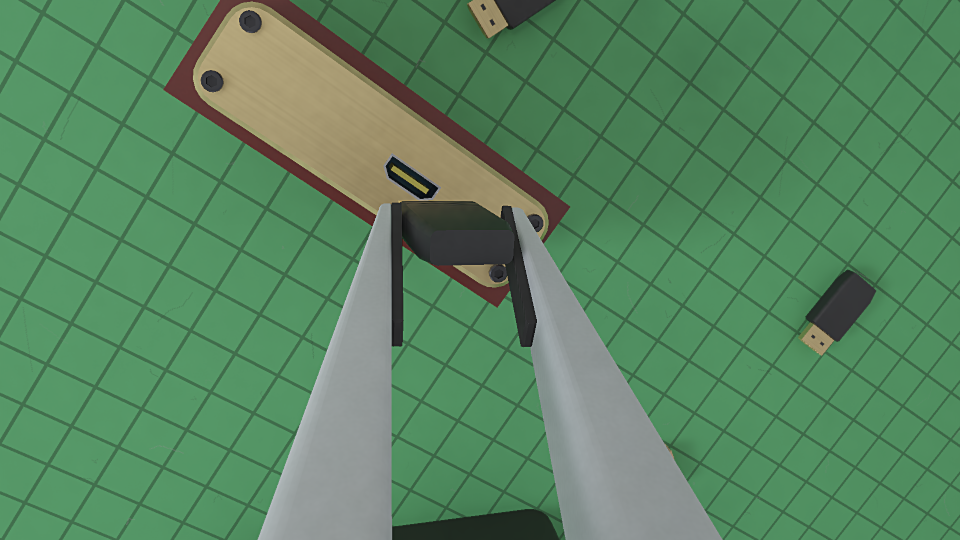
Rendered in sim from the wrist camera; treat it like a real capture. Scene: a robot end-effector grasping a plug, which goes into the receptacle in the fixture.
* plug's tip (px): [428, 210]
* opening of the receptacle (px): [410, 180]
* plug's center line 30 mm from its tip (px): [462, 238]
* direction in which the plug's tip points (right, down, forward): [-0.28, -0.26, 0.92]
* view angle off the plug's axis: 16°
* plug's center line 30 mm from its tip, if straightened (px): [446, 238]
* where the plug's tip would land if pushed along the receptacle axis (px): [416, 192]
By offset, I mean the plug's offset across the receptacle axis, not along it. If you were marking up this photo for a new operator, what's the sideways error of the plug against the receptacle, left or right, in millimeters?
Right, 1.7 mm
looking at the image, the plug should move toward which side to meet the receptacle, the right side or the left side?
the left side
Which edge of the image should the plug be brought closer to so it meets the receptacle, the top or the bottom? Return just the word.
top
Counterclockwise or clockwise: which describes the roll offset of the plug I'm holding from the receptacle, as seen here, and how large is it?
Counterclockwise, 33°.
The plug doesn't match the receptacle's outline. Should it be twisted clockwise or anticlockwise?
clockwise
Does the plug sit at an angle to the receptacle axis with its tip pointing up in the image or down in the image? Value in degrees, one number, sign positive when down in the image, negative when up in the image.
0
